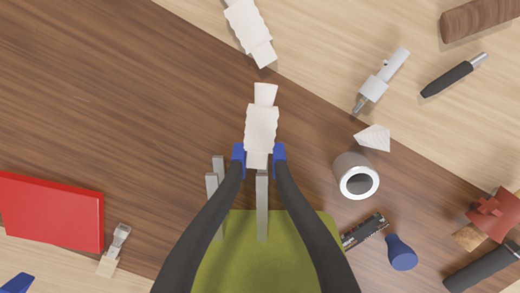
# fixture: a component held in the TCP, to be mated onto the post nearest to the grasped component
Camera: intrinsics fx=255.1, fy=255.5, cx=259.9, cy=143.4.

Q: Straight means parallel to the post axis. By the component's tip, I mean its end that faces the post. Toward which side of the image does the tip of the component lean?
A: Left
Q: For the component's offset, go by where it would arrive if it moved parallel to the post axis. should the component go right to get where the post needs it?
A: yes
